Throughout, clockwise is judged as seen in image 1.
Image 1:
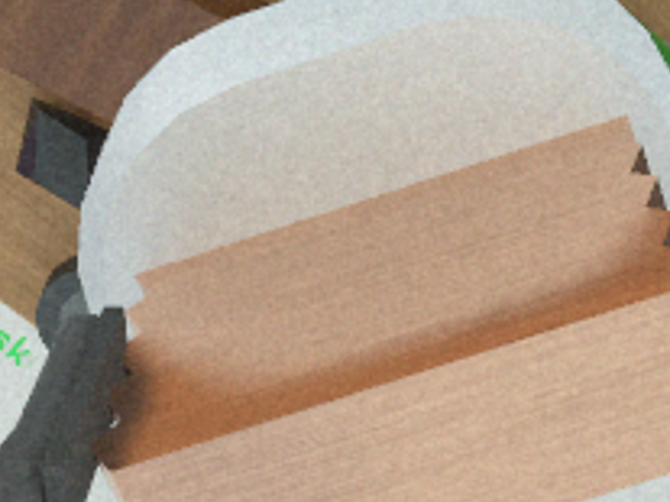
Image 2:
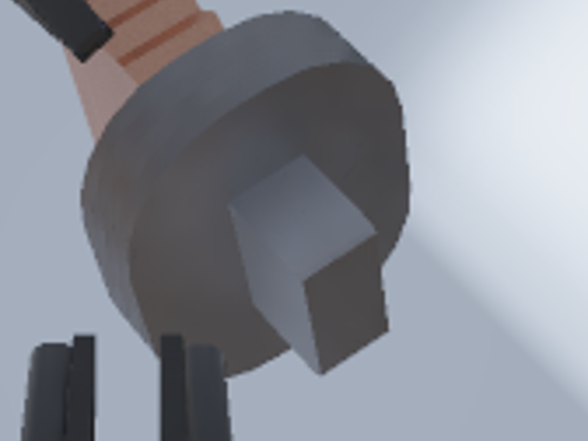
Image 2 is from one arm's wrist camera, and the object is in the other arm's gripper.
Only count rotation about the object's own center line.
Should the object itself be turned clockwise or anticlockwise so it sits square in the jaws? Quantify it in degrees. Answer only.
19.2° clockwise
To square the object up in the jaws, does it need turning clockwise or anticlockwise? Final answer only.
Clockwise
